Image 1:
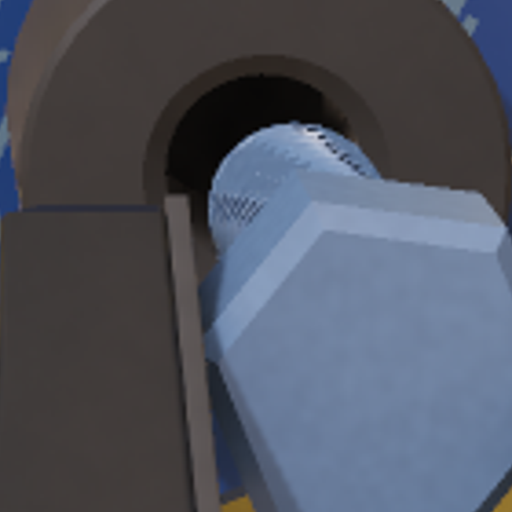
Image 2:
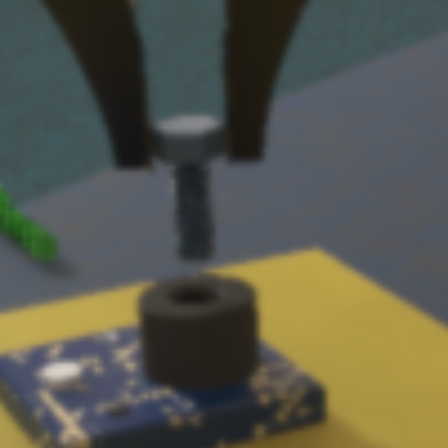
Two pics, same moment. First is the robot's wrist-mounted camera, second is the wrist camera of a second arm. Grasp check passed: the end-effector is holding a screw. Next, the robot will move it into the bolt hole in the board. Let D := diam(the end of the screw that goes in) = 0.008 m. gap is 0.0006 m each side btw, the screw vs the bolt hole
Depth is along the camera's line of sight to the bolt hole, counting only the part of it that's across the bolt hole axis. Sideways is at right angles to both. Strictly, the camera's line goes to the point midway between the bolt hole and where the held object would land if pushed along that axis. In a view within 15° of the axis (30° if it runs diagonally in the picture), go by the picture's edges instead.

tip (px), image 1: [294, 206]
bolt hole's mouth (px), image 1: [266, 176]
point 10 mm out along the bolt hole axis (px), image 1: [295, 233]
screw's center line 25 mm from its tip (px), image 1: [384, 381]
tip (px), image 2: [195, 256]
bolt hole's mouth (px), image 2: [196, 293]
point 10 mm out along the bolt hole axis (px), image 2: [193, 243]
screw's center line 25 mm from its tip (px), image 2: [187, 128]
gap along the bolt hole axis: 7.4 mm
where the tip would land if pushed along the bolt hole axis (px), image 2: [198, 292]
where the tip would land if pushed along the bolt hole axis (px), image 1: [273, 166]

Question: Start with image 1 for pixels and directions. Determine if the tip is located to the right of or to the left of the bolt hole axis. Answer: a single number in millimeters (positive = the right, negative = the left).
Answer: +0.5

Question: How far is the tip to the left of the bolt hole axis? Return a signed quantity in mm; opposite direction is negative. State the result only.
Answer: -0.5

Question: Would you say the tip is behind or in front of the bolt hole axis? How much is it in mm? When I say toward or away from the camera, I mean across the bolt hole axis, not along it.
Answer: in front, 0.3 mm
